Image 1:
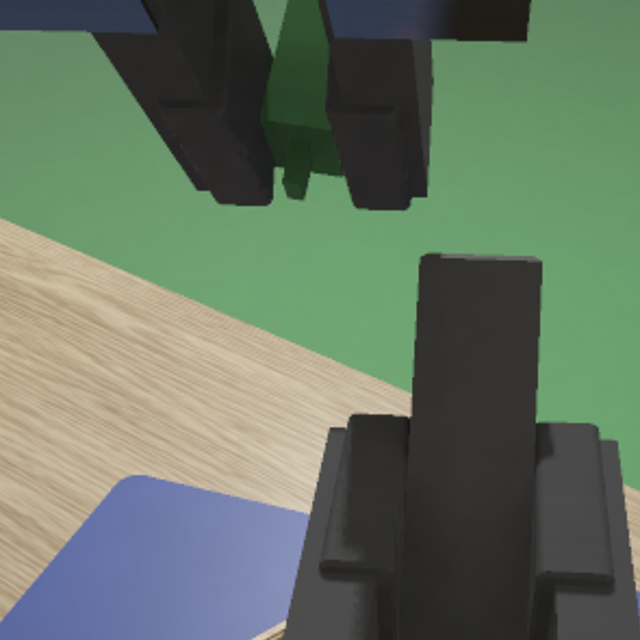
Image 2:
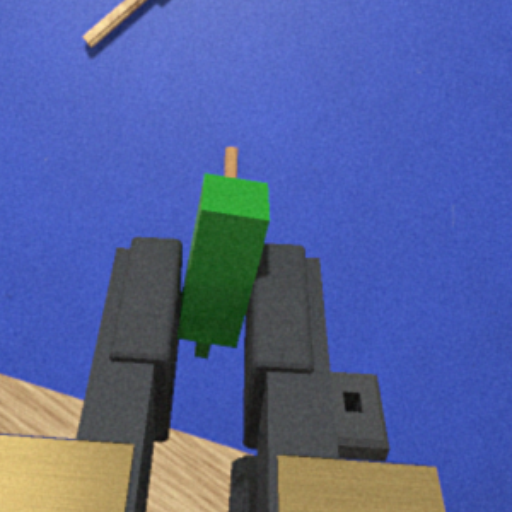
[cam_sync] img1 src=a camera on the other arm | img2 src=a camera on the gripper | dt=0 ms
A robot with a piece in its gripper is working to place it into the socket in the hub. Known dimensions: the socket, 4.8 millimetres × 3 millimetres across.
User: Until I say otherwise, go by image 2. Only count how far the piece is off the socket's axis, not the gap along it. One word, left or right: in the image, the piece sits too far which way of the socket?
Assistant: left

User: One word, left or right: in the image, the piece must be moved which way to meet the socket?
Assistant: right

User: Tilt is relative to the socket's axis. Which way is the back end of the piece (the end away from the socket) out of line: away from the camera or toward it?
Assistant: Away from the camera

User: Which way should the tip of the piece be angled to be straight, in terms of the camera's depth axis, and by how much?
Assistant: Away from the camera, 5°

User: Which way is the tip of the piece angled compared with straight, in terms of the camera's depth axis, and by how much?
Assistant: Toward the camera, 5°

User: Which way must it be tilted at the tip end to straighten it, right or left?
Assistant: right
